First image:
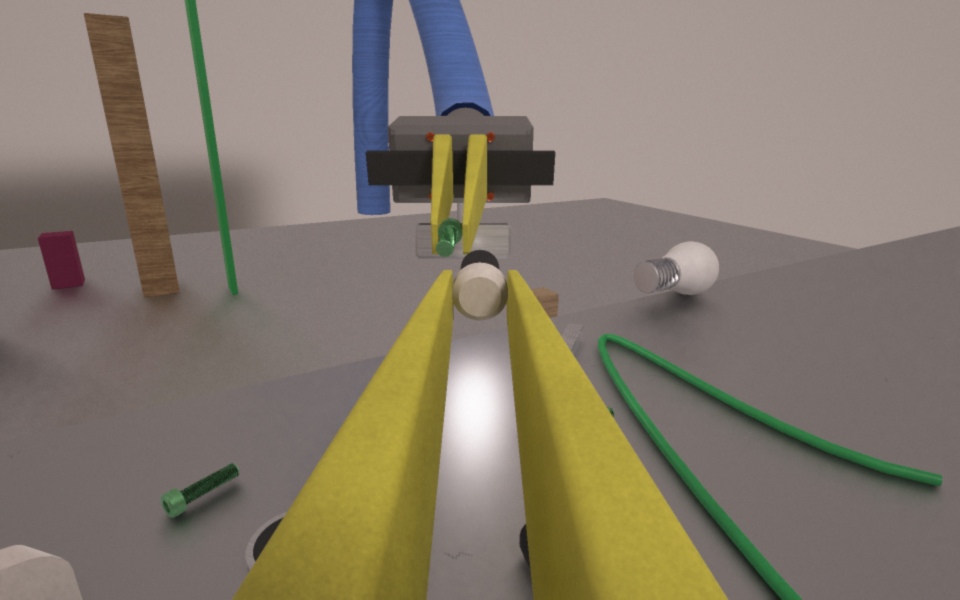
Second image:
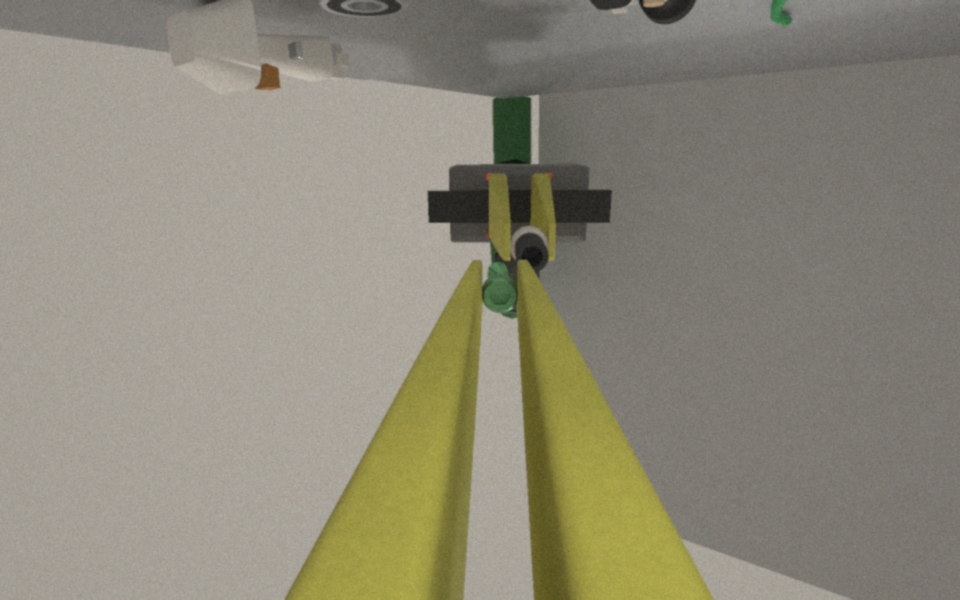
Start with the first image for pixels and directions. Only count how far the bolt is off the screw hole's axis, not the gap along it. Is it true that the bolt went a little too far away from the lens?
Yes
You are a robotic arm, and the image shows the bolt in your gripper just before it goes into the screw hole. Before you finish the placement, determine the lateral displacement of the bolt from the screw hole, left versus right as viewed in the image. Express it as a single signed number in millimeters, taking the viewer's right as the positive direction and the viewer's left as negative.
-11.7 mm
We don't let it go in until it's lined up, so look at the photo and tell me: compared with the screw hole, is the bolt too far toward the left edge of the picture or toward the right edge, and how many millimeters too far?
Toward the left edge, 11.7 mm
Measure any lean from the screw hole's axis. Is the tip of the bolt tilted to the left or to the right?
The tip is tilted to the left.
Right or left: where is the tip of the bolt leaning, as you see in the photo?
left
